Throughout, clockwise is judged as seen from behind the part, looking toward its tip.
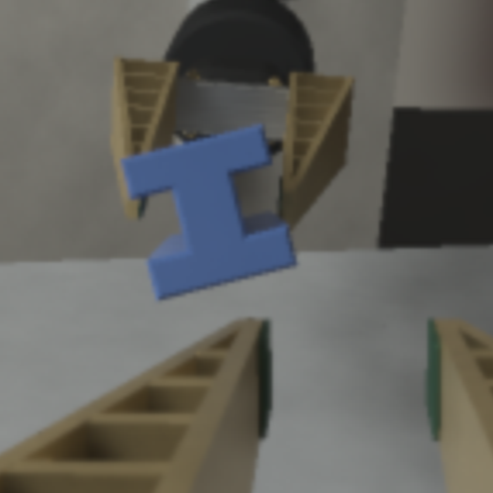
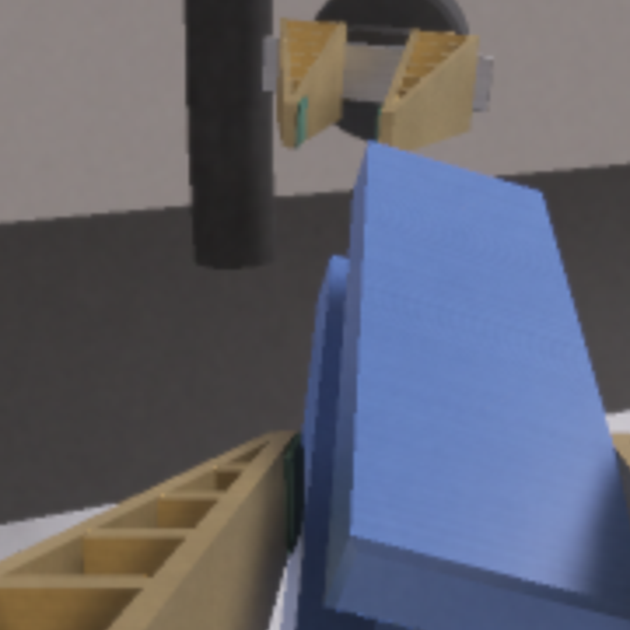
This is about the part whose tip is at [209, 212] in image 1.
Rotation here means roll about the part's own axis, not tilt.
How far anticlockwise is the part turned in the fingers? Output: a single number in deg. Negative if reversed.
-19
